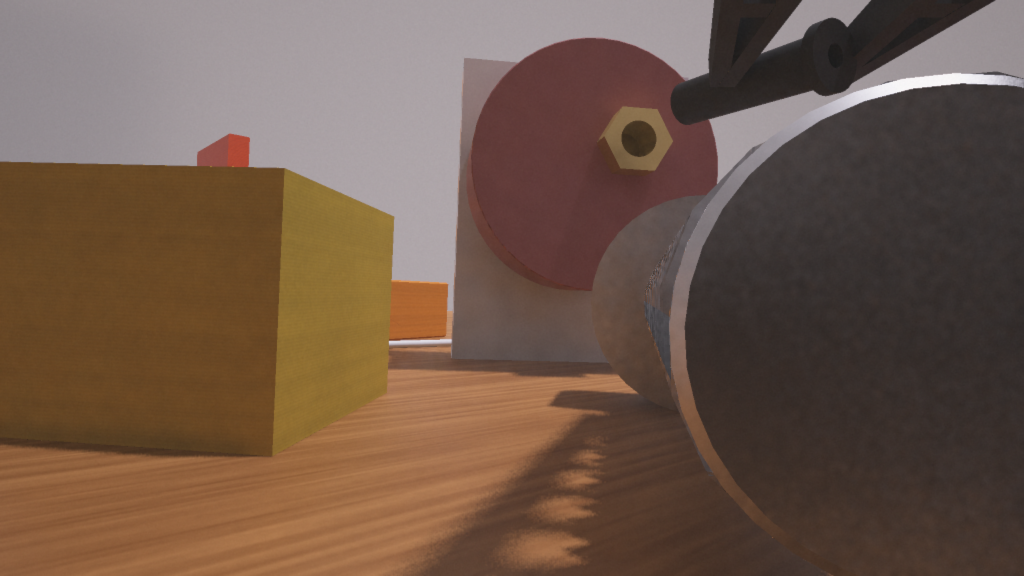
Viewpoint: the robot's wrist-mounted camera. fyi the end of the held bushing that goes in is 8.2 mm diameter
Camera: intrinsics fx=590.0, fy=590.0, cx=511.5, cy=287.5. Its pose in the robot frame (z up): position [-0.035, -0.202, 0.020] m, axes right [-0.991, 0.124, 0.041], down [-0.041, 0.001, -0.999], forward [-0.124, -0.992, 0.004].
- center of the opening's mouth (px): (638, 138)
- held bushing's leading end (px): (685, 103)
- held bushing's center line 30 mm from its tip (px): (833, 56)
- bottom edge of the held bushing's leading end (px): (685, 124)
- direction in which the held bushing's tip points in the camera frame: [-0.49, -0.03, 0.87]
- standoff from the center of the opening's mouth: 25.9 mm
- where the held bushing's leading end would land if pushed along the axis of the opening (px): (641, 137)
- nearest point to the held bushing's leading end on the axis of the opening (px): (683, 105)
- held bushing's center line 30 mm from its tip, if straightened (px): (771, 40)
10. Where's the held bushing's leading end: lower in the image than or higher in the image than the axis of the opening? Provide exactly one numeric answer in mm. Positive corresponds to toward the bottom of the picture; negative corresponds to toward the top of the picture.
-0.4
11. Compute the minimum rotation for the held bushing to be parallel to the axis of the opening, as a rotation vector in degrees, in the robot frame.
[1, 0, -22]
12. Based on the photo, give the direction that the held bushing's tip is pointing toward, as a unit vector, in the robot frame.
[0.38, -0.93, 0.01]
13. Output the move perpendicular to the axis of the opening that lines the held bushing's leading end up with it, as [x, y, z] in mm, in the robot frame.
[0.5, 0.0, -0.4]
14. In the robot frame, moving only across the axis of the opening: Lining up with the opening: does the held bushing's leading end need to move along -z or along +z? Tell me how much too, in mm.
-z, 0.4 mm
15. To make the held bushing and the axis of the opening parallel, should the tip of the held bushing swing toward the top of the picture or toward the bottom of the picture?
down
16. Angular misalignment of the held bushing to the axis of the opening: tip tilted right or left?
left
